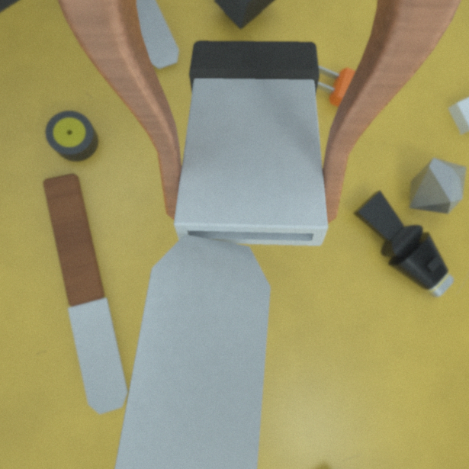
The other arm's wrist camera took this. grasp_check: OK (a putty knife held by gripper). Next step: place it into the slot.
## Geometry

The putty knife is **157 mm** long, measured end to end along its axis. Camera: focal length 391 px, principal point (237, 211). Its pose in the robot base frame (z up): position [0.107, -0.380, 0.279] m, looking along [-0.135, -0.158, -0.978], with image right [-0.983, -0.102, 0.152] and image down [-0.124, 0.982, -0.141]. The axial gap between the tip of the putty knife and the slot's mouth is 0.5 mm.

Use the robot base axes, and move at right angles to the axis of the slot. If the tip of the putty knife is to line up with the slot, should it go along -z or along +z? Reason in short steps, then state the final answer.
Move right ≈ 6.9 mm, along [-0.99, -0.06, 0.14]
Move to the far side ≈ -2.2 mm, along [-0.15, 0.38, -0.91]
z: 6.9 × 0.14 + -2.2 × -0.91 = 3.0 mm
=> +z
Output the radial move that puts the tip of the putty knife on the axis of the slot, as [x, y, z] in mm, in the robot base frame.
[-6.5, -1.2, 3.0]
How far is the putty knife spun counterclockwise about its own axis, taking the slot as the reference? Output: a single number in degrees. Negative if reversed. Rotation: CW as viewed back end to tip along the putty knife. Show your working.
Across its tip, its midline runs from (184, 235) to (248, 246)
Matched to the slot, that would run from (184, 238) to (250, 244)
So it's rolled about 18° clockwise
=> -18
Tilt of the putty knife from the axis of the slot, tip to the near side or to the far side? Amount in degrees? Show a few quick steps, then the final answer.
If it were straight, the putty knife would be seen about 63° from end-on
It's seen about 74° from end-on
Its back end leans 74 - 63 = 11° to the far side, so its tip points to the near side
=> 11° to the near side
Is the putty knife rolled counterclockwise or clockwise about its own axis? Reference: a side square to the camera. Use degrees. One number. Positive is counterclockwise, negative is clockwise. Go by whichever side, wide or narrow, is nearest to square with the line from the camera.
-12
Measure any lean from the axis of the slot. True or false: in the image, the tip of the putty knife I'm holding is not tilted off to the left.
True
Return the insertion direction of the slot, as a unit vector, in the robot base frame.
[0.00, -0.92, -0.38]
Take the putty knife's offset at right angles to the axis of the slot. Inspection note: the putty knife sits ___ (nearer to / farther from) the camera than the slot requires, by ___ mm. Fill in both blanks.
Farther from, 2.2 mm
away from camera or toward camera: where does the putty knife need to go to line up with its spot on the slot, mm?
toward camera, 2.2 mm
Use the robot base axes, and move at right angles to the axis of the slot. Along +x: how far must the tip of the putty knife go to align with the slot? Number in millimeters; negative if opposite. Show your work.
Move right ≈ 6.9 mm, along [-0.99, -0.06, 0.14]
Move to the far side ≈ -2.2 mm, along [-0.15, 0.38, -0.91]
x: 6.9 × -0.99 + -2.2 × -0.15 = -6.5 mm
=> -6.5
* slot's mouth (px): (250, 235)
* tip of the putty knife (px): (217, 241)
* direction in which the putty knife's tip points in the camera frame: [0.10, -0.93, 0.35]
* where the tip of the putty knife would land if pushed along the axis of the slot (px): (217, 239)
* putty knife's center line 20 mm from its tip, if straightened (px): (210, 338)
